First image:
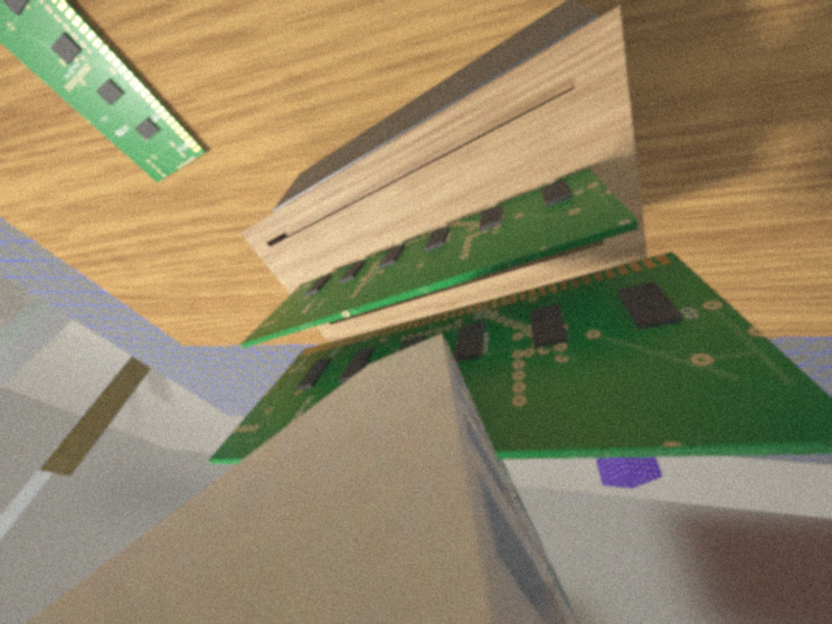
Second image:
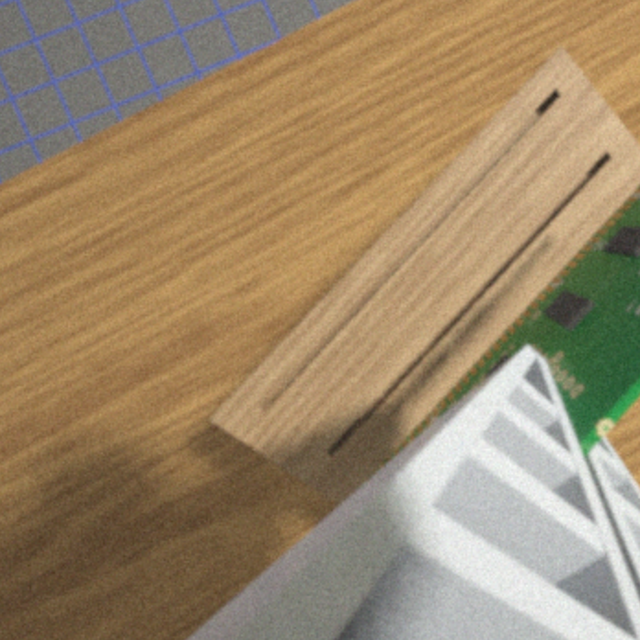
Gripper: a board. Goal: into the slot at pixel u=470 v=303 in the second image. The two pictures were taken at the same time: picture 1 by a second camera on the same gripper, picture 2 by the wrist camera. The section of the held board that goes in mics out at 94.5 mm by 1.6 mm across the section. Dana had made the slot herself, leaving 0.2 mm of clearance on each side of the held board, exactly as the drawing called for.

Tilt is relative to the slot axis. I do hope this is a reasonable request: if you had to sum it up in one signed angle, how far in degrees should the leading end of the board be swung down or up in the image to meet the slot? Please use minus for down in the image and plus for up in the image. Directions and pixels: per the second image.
-2.4°
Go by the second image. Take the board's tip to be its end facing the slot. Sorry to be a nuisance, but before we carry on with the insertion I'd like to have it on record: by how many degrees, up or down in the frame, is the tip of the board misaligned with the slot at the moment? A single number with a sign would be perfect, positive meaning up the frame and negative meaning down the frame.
+2.4°
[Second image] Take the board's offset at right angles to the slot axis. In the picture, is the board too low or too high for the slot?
It's too low in the picture.
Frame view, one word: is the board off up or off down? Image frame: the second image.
down
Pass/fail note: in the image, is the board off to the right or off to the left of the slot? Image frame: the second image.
Off to the left
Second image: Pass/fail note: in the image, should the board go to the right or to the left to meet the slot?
To the right
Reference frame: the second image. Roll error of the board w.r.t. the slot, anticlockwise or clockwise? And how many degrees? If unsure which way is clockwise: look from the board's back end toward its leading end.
0.2° anticlockwise
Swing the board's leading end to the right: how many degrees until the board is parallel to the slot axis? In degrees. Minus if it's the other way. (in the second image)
2.4
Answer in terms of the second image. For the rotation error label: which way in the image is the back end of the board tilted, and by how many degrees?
Right, 2.4°
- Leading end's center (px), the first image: x=436, y=316
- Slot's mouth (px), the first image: x=435, y=291
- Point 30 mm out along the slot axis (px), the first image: x=413, y=357
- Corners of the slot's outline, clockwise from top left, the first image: x=331, y=320, x=593, y=240, x=594, y=247, x=334, y=324
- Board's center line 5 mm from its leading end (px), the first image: x=432, y=327
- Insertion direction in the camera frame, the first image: [0.23, -0.60, 0.77]
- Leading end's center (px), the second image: x=478, y=364
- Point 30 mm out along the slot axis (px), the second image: x=494, y=329
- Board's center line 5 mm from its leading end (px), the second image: x=484, y=373
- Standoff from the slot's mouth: 21.7 mm
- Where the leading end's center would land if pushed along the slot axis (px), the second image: x=465, y=338
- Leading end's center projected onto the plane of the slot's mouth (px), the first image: x=449, y=273
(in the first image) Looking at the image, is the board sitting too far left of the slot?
No
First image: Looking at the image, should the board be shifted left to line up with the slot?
Yes
